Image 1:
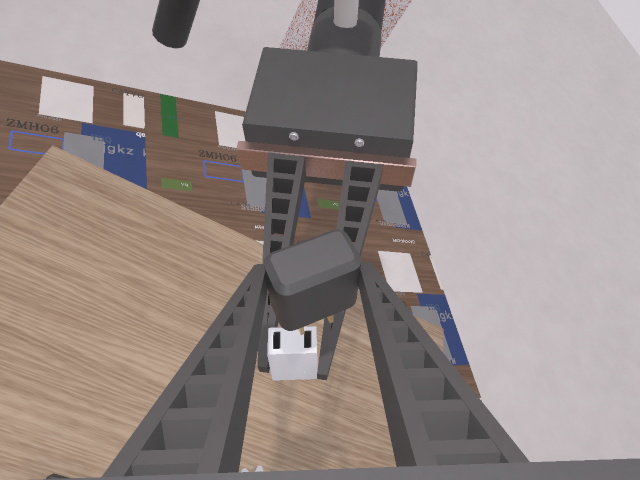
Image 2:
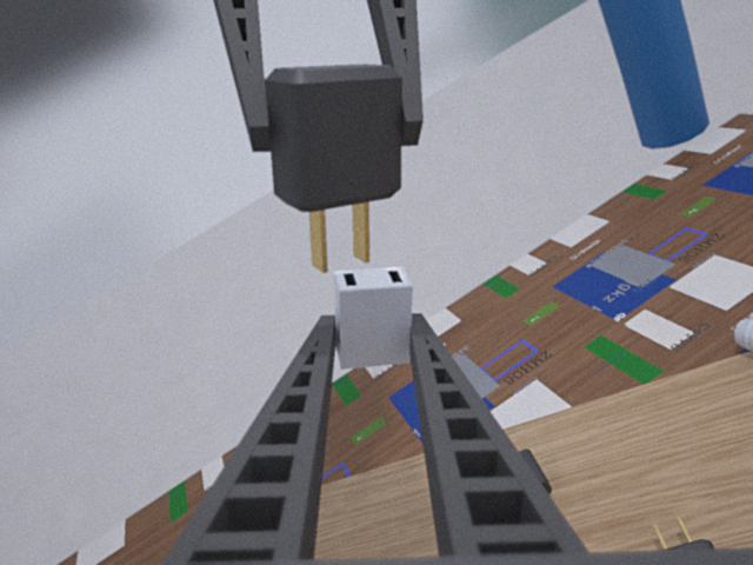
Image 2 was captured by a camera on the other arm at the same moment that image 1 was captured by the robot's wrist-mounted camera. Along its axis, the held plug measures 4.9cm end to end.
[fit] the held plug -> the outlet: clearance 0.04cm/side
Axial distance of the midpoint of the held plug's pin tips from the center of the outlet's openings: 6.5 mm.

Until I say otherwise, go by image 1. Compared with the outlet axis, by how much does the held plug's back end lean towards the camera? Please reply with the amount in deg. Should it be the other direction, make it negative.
5

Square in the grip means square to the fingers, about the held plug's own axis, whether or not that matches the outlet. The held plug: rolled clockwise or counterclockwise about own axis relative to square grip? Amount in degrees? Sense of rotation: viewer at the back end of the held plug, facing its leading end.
Counterclockwise, 22 deg

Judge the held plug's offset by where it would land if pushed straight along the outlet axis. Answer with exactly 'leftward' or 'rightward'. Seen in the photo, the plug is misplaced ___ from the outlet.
rightward

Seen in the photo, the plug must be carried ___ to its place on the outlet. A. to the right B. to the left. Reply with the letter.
B

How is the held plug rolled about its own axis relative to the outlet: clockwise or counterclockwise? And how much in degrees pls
Counterclockwise, 22 deg

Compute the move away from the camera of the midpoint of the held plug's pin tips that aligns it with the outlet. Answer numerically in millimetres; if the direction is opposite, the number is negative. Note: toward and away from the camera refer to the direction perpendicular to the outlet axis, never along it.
-3

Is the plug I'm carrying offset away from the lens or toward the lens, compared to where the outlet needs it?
It's offset away from the lens.
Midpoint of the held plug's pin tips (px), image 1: (314, 322)
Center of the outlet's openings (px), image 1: (292, 339)
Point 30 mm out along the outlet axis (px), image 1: (287, 300)
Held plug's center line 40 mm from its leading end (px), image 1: (312, 271)
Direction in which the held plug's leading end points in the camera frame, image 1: [-0.01, 0.56, 0.83]
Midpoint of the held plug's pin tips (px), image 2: (341, 264)
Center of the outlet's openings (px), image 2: (372, 277)
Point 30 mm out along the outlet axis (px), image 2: (373, 172)
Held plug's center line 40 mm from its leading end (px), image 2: (335, 108)
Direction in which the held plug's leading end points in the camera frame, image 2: [0.01, 0.92, 0.39]
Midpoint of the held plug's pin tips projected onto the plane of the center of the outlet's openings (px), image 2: (341, 286)
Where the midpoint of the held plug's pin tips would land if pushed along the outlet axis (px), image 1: (314, 330)

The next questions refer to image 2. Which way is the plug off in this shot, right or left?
It's off to the left.

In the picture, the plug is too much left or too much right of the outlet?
Too much left
